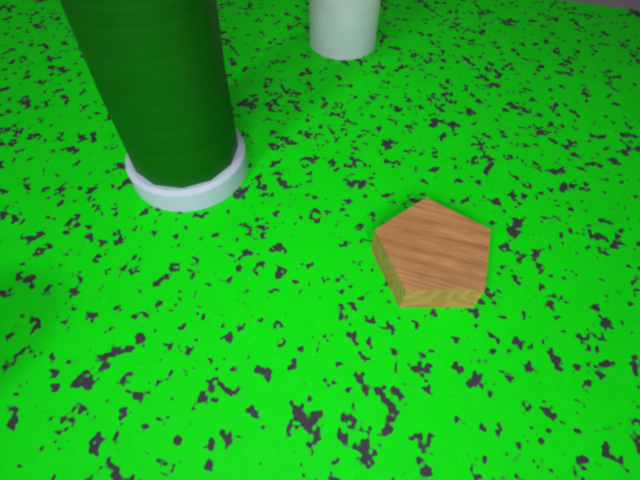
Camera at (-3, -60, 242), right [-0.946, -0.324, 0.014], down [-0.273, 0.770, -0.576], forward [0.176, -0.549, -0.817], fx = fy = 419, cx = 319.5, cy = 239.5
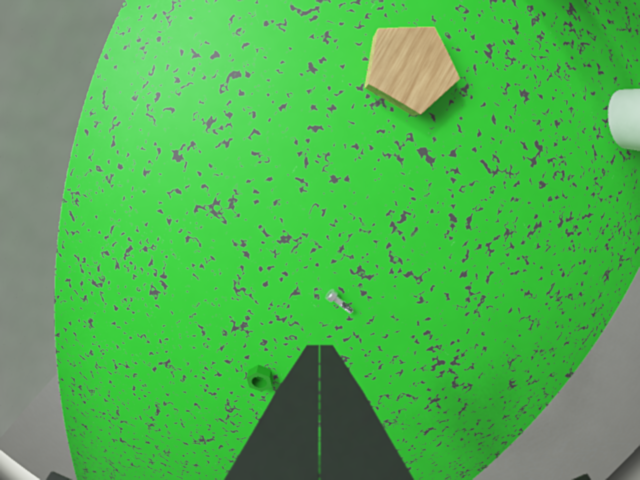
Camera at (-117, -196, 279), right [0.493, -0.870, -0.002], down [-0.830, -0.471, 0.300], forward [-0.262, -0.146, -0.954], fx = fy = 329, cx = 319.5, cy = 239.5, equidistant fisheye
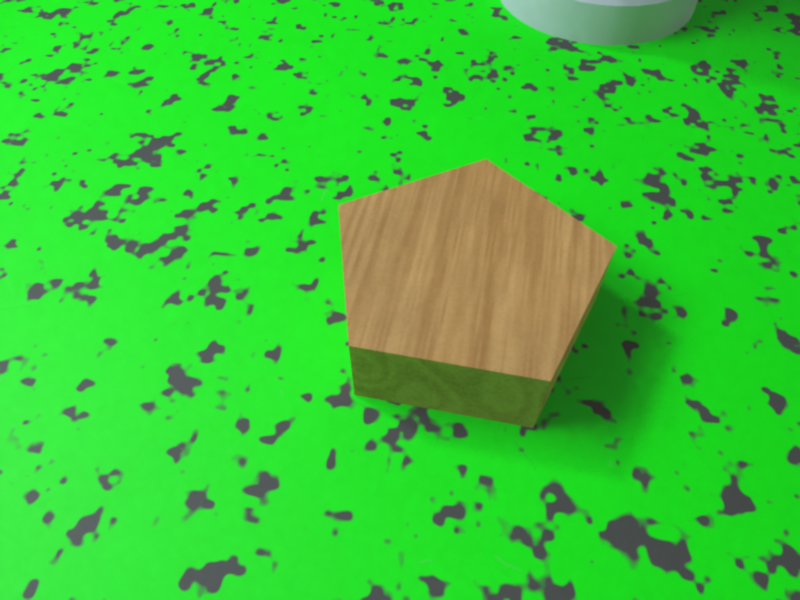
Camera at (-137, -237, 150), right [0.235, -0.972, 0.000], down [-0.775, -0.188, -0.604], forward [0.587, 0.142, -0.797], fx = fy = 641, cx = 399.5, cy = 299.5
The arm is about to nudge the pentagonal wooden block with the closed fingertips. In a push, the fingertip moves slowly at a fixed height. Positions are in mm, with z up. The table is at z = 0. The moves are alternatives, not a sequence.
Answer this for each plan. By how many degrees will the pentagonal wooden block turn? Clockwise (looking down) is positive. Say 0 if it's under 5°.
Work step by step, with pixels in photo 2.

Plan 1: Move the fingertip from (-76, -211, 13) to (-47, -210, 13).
Center of mass: (409, 68)
Path: (362, 105) to (379, 76)
Looking along the push, its line passes 18 mm left of the center of mass.
Pushing on the left turns it clockwise.
Answer: 18

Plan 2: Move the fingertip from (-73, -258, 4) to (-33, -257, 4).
Center of mass: (409, 68)
Path: (410, 133) to (432, 94)
Looking along the push, its line passes 28 mm right of the center of mass.
Pushing on the right turns it counterclockwise.
Answer: -32

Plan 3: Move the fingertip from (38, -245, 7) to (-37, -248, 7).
Center of mass: (409, 68)
Path: (457, 25) to (421, 92)
Looking along the push, its line passes 19 mm left of the center of mass.
Pushing on the left turns it clockwise.
Answer: 32

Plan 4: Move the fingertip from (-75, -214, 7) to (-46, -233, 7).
Center of mass: (409, 68)
Path: (365, 107) to (402, 91)
Looking along the push, its line passes 15 mm right of the center of mass.
Pushing on the right turns it counterclockwise.
Answer: -15

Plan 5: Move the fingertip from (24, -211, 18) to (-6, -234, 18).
Center of mass: (409, 68)
Path: (421, 9) to (429, 51)
Looking along the push, its line passes 18 mm left of the center of mass.
Pushing on the left turns it clockwise.
Answer: 21

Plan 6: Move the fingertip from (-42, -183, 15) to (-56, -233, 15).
Center of mass: (409, 68)
Path: (353, 53) to (398, 99)
Looking along the push, its line passes 27 mm right of the center of mass.
Pushing on the right turns it counterclockwise.
Answer: -39

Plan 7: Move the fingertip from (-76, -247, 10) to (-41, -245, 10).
Center of mass: (409, 68)
Path: (399, 129) to (418, 93)
Looking along the push, its line passes 17 mm right of the center of mass.
Pushing on the right turns it counterclockwise.
Answer: -24

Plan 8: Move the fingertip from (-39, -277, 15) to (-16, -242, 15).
Center of mass: (409, 68)
Path: (452, 112) to (430, 67)
Looking along the push, its line passes 16 mm right of the center of mass.
Pushing on the right turns it counterclockwise.
Answer: -28
